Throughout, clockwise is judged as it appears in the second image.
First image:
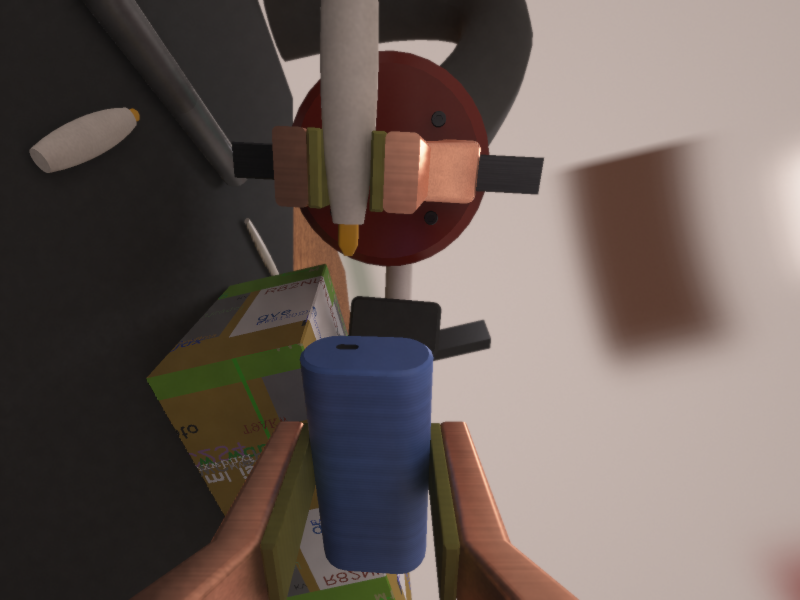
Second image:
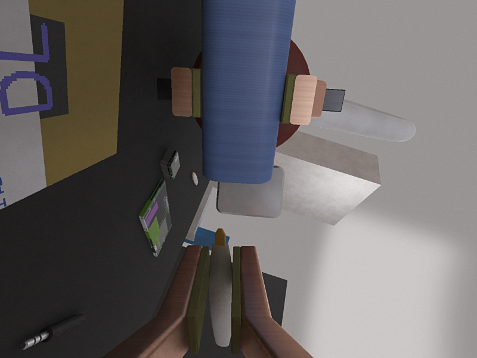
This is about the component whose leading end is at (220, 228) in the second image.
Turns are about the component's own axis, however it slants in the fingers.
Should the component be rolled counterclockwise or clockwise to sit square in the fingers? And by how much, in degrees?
12° counterclockwise
